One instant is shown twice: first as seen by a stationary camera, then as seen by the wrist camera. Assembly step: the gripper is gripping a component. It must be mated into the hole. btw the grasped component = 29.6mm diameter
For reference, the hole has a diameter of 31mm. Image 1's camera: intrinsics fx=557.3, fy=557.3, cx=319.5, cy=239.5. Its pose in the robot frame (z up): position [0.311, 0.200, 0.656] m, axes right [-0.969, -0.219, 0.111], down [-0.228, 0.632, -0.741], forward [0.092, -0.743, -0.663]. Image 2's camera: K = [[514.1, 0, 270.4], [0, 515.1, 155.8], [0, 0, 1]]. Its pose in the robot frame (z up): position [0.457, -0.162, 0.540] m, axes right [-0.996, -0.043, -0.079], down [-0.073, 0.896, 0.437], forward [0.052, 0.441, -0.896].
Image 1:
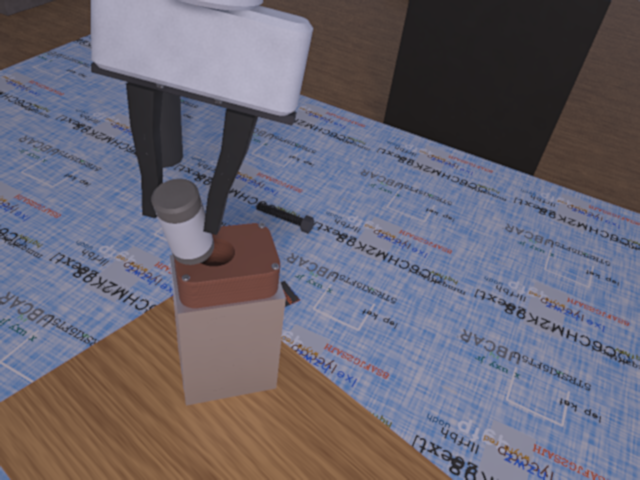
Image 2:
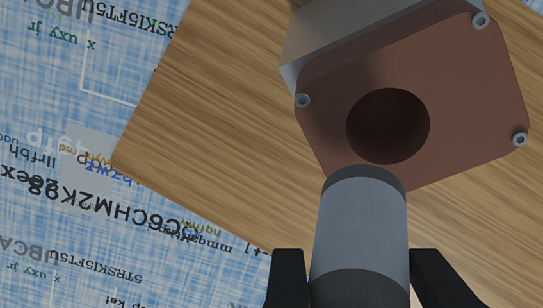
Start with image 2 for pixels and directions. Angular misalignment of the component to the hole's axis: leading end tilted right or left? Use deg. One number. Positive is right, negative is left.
9
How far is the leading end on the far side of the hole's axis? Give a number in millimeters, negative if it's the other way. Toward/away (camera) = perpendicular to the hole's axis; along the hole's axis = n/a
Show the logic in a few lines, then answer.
Image 2: leading end at (363, 192), hole at (387, 127)
Image 1: leading end at (193, 249), hole at (214, 252)
Let g be the gap along the axis, d the offset away from image 2's camera, and s the offset to the right in image 2
s ≈ -13.7 mm
In image 2 it looks 19.6 mm out along the axis: 0.41 g + 0.91 d + 0.08 s = 19.6
In image 1 it looks 2.4 mm out along the axis: 0.73 g - 0.69 d - 0.03 s = 2.4
Solving: g = 17.0 mm, d = 15.1 mm
Final answer: 15.1
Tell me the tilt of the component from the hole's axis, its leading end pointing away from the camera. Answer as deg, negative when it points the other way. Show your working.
Leading end at (363, 192)
30 mm back along its center line: (359, 257)
If it were straight, that would be at (371, 242)
The difference has a component of 14.1 px away from the camera
At about 2.68 px/mm, that's 14.1 / 2.68 = 5.3 mm
Its tail end leans asin(5.3 / 30) = 10° that way, so its leading end points towards the camera
Final answer: -10
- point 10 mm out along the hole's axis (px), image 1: (214, 242)
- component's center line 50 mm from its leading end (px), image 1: (177, 203)
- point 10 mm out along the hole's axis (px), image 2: (390, 138)
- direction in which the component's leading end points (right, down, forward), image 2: [0.17, -0.61, 0.77]
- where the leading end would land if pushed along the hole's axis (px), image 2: (359, 170)
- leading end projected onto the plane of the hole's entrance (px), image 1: (194, 266)
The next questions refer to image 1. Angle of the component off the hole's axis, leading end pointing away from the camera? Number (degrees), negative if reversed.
10
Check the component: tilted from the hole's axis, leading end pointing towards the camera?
no
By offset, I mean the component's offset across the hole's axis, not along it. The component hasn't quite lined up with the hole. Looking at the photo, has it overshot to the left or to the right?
It has overshot to the left.
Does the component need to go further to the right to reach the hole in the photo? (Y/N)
Y
